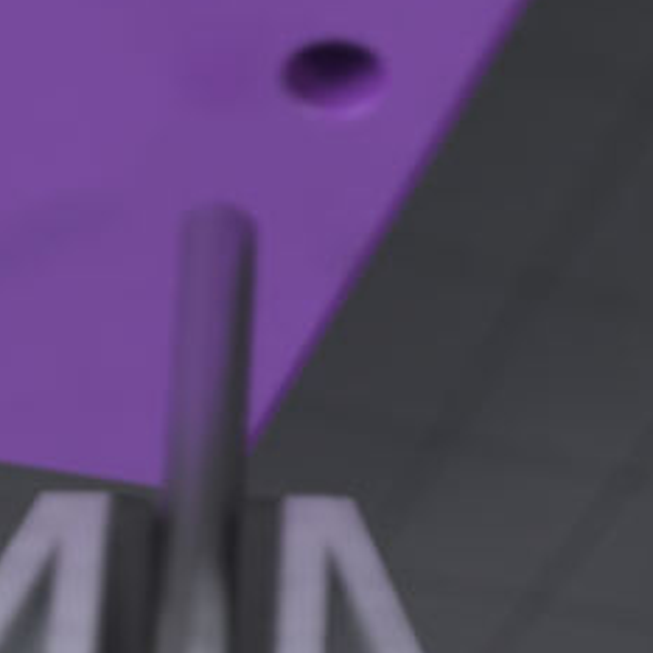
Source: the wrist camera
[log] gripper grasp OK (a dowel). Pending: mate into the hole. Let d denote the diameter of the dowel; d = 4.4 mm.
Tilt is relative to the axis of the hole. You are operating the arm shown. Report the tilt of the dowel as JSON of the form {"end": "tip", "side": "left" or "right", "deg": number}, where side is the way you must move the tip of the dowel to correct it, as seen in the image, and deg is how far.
{"end": "tip", "side": "left", "deg": 3}
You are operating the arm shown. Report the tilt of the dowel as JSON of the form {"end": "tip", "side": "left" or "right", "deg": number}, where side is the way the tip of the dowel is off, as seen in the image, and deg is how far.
{"end": "tip", "side": "right", "deg": 3}
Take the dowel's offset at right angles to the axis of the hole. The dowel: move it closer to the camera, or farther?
Closer
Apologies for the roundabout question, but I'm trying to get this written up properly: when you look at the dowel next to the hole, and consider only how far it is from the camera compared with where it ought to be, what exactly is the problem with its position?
It's too far from the camera
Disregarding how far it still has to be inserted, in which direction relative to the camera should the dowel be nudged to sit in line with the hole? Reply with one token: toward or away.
toward
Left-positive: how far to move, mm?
-6.4 mm
